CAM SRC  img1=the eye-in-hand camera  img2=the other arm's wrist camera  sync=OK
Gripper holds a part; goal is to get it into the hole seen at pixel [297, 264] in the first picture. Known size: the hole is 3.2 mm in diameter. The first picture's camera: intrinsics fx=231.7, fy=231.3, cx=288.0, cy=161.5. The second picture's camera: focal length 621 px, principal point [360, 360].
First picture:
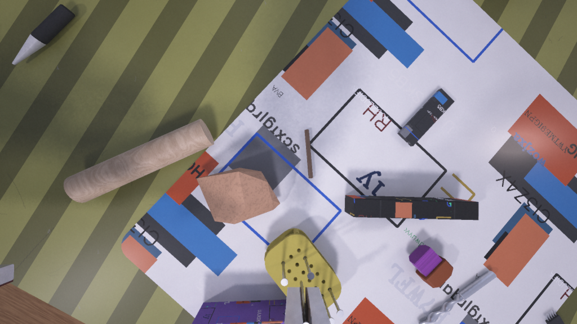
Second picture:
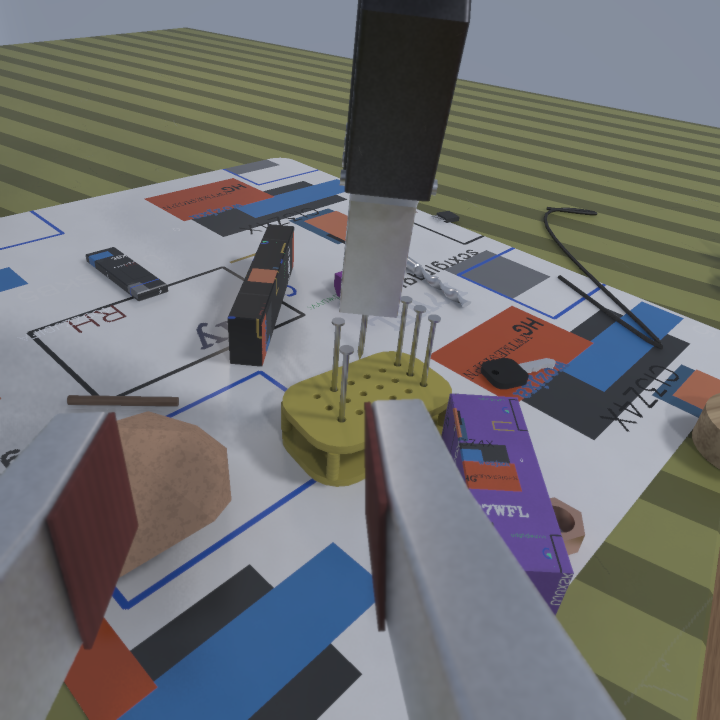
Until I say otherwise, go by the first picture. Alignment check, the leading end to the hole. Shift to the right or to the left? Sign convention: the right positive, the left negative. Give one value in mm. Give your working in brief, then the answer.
Leading end at [301, 280], hole at [297, 264]
Gap along the axis ≈ 20.7 mm
Pushed straight in, it lands at [298, 269]
Its miss has a component of 0.3 px to the right
Scale that way ≈ 1.12 px/mm
Offset = 0.3 / 1.12 = 0.3 mm
Answer: -0.3

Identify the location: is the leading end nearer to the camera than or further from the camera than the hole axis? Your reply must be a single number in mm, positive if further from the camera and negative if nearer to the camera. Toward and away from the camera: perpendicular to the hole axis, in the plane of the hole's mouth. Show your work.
The first picture: leading end at [301, 280], hole at [297, 264]
The second picture: leading end at [359, 359], hole at [346, 400]
Let g be the gap along the axis, d the offset away from the first picture's camera, and s the offset to the right in the first picture
s ≈ 0.3 mm
In the first picture it looks 11.9 mm out along the axis: 0.39 g + 0.92 d = 11.9
In the second picture it looks 16.9 mm out along the axis: 0.78 g + 0.14 d + 0.61 s = 16.9
Solving: g = 20.7 mm, d = 4.2 mm
Answer: 4.2
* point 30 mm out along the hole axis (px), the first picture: [300, 281]
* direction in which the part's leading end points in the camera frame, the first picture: [0.00, 0.00, 1.00]
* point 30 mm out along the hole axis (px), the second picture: [351, 341]
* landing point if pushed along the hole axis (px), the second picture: [355, 399]

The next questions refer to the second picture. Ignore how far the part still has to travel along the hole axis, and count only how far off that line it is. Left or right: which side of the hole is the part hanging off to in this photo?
right
